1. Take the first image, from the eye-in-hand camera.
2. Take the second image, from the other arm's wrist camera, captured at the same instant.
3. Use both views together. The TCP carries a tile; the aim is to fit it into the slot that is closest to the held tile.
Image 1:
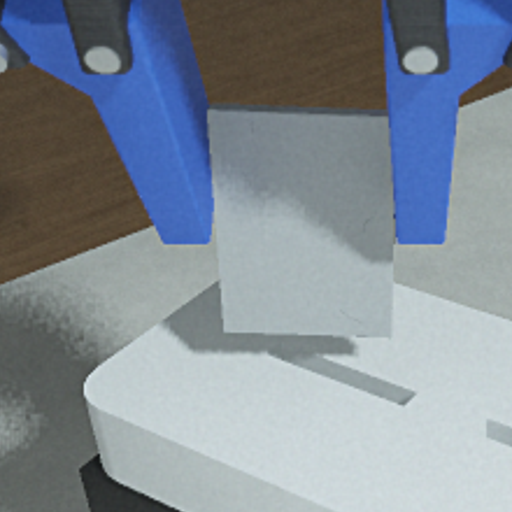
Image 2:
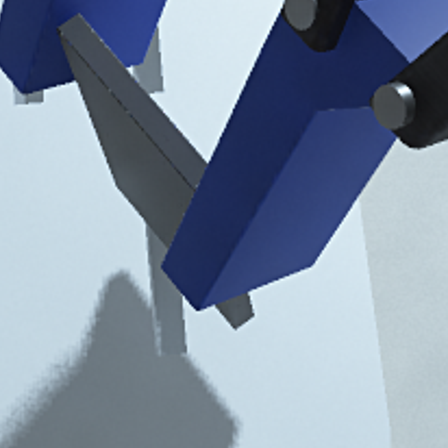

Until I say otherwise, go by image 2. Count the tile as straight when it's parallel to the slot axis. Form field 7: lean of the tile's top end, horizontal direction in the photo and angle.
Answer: Left, 6°
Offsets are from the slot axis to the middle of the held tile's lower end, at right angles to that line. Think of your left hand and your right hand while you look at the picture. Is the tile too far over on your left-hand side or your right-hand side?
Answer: It's too far over on the right-hand side.
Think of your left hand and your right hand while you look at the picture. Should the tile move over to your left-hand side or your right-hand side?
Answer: It should move over to the left-hand side.
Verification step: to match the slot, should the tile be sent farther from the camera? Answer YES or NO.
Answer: YES
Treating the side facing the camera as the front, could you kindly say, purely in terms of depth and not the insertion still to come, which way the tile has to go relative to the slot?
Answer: Toward the back
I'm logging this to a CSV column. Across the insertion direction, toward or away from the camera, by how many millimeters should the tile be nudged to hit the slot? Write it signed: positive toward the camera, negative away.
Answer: -4.1
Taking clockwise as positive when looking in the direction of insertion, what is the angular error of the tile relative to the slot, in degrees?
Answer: -31°
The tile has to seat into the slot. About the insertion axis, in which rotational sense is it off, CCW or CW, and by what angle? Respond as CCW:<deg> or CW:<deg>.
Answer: CCW:31
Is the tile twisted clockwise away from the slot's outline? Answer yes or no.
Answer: No
